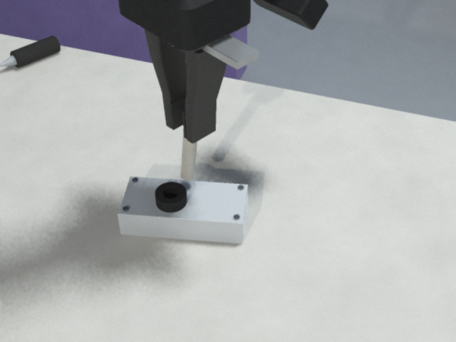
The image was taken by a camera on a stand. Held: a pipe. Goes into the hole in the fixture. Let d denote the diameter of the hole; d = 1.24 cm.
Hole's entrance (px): [170, 192]
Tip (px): [187, 175]
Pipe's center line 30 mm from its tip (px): [189, 148]
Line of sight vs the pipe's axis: 44.4°
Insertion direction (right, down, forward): [0.00, 0.75, 0.66]
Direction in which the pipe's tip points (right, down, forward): [-0.10, 0.70, 0.70]
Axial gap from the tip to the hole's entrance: 1 mm
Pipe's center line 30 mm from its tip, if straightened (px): [185, 147]
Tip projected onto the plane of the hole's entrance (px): [187, 176]
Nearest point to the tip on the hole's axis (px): [170, 191]
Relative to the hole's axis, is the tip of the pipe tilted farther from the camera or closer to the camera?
Farther
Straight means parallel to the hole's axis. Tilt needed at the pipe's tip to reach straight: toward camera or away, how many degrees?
Toward, 4.0°
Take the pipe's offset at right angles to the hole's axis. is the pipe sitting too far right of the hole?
yes
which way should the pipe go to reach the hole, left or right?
left
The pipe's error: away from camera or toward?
Away from the camera.
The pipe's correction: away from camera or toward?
Toward the camera.
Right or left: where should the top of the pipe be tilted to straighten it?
left
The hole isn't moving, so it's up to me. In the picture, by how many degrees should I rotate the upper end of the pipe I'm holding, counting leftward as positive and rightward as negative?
5.3°
